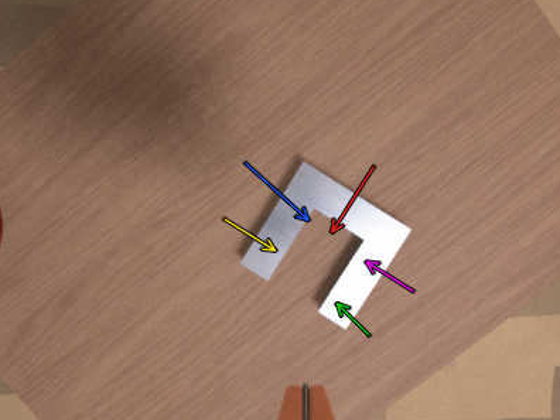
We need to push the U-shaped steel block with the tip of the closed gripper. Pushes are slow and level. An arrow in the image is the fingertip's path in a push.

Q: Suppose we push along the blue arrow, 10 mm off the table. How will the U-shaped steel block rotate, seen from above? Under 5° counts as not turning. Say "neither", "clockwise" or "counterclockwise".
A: neither
